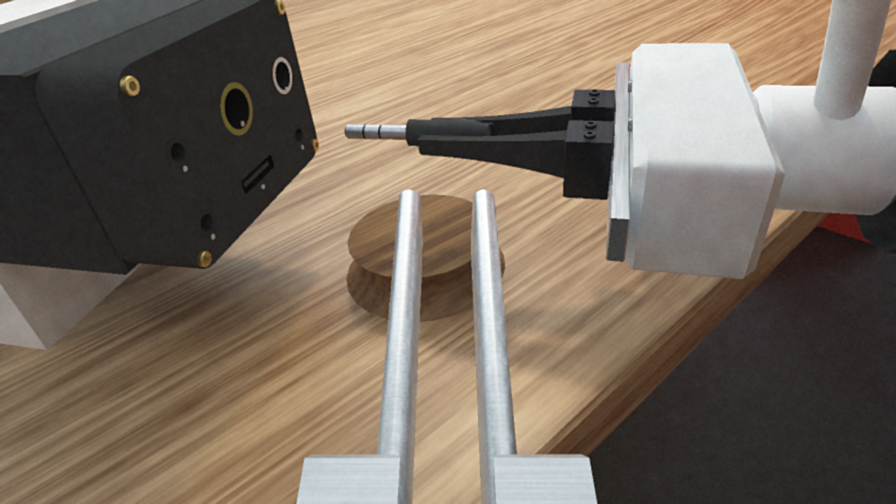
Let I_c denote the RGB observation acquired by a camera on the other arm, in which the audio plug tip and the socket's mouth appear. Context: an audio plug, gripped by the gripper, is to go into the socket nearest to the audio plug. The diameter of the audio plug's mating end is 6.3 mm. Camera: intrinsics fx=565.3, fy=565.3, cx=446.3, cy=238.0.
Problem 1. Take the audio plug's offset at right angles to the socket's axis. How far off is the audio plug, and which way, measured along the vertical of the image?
2.1 mm toward the top
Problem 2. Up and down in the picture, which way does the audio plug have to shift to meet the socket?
Down
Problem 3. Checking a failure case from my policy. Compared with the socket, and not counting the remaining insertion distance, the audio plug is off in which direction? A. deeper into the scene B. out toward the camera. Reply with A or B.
B
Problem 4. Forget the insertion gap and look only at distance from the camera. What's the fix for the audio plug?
Move it away from the camera.
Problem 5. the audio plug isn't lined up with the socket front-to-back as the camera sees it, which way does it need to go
back, away from the camera
